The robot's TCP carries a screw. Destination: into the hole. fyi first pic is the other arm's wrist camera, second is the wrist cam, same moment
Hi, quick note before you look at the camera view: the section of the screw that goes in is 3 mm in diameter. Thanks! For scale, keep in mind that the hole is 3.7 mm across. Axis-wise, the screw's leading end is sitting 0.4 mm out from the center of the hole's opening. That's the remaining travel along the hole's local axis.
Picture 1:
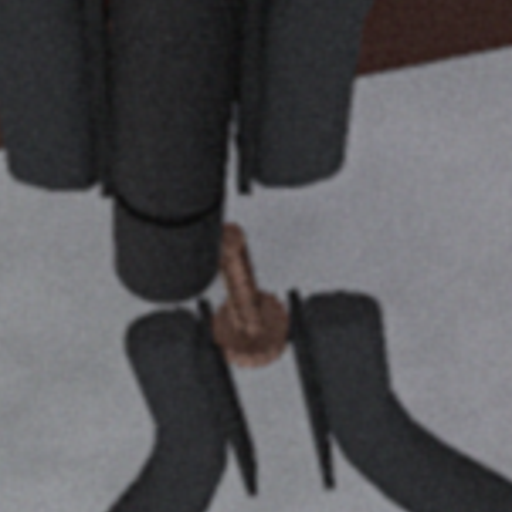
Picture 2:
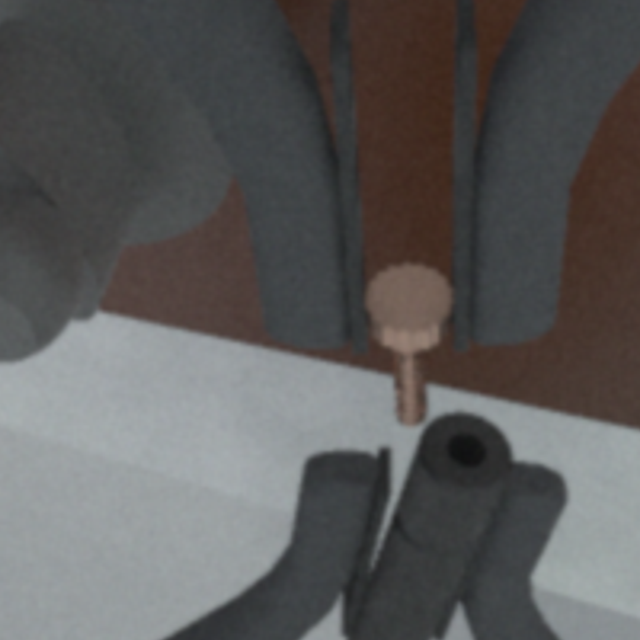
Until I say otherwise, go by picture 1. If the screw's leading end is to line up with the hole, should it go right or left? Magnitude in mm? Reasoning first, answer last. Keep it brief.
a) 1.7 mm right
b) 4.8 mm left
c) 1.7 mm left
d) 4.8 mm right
Tip at x=227, y=235, hole at x=166, y=262
Gap along the axis ≈ 0.4 mm
Pushed straight in, it lands at x=227, y=232
Its miss has a component of 58.5 px right
Scale that way ≈ 12.2 px/mm
Offset = 58.5 / 12.2 = 4.8 mm
Answer: b
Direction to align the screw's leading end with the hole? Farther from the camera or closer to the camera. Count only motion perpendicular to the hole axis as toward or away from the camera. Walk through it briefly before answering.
Picture 1: tip at x=227, y=235, hole at x=166, y=262
Picture 2: tip at x=411, y=414, hole at x=466, y=450
Let g be the gap along the axis, d the offset away from picture 1's camera, and s the offset to the right in picture 1
s ≈ 4.8 mm
In picture 1 it looks -2.5 mm out along the axis: 0.56 g - 0.83 d + 0.03 s = -2.5
In picture 2 it looks 1.1 mm out along the axis: 0.57 g + 0.74 d - 0.35 s = 1.1
Solving: g = 0.4 mm, d = 3.5 mm
Answer: Closer
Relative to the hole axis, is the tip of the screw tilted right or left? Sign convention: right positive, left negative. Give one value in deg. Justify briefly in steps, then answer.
Tip at x=227, y=235
10 mm back along its center line: x=244, y=297
If it were straight, that would be at x=221, y=300
The difference has a component of 22.5 px right
At about 11.36 px/mm, that's 22.5 / 11.36 = 2.0 mm
Its rear end leans asin(2.0 / 10) = 12° that way, so its tip points left
Answer: -12
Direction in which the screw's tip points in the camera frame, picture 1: [-0.17, -0.55, -0.82]
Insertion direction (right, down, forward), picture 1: [0.03, -0.57, -0.82]
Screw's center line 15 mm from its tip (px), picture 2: x=409, y=310
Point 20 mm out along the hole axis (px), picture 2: x=522, y=316
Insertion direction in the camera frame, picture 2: [-0.17, 0.54, 0.82]
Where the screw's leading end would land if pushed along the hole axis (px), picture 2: x=410, y=416
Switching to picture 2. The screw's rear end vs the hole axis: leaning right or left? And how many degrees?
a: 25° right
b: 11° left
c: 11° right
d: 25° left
b
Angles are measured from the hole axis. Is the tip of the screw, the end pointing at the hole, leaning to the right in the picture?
Yes
